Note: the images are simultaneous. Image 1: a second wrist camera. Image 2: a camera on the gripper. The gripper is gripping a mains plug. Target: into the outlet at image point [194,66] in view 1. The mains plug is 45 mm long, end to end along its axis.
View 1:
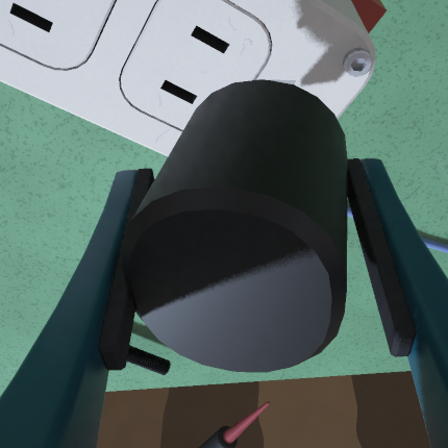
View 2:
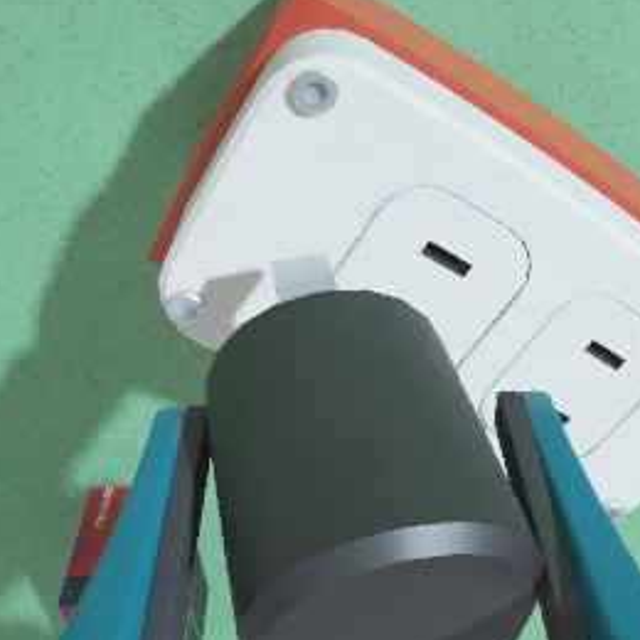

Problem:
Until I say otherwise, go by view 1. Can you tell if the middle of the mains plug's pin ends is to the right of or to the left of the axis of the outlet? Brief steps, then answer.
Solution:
Tip at [277, 116], outlet at [194, 66]
Gap along the axis ≈ 10.3 mm
Pushed straight in, it lands at [273, 88]
Its miss has a component of 78.9 px to the right
Scale that way ≈ 5.16 px/mm
Offset = 78.9 / 5.16 = 15.3 mm
=> right
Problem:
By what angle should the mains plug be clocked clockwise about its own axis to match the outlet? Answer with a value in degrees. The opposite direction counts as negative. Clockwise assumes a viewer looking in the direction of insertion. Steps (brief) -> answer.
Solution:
Across its tip, its midline runs from [260, 115] to [294, 116]
Matched to the outlet, that would run from [262, 106] to [291, 125]
So it's rolled about 34° anticlockwise
=> +34
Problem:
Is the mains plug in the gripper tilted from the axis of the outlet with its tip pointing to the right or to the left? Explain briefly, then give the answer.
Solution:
Tip at [277, 116]
30 mm back along its center line: [251, 215]
If it were straight, that would be at [293, 234]
The difference has a component of 42.4 px to the left
At about 7.46 px/mm, that's 42.4 / 7.46 = 5.7 mm
Its back end leans asin(5.7 / 30) = 11° that way, so its tip points to the right
=> right
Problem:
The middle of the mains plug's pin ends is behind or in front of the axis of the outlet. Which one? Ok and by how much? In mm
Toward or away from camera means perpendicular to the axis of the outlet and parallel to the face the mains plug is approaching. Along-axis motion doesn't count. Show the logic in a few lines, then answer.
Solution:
View 1: tip at [277, 116], outlet at [194, 66]
View 2: tip at [301, 305], outlet at [419, 295]
Let g be the gap along the axis, d the offset away from view 1's camera, and s the offset to the right in view 1
s ≈ 15.3 mm
In view 1 it looks 6.5 mm out along the axis: 0.45 g + 0.88 d - 0.15 s = 6.5
In view 2 it looks -1.7 mm out along the axis: 0.51 g - 0.84 d - 0.19 s = -1.7
Solving: g = 10.2 mm, d = 4.8 mm
=> behind, 4.8 mm
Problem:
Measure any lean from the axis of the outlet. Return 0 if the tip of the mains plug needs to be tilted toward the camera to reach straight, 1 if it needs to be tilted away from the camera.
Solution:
0
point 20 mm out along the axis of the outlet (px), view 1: [187, 124]
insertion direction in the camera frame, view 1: [-0.03, -0.63, 0.78]
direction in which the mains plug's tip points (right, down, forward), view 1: [0.16, -0.54, 0.83]
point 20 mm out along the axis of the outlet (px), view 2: [437, 384]
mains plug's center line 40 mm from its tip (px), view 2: [384, 591]
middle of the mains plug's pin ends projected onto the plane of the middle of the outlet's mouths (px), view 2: [303, 265]
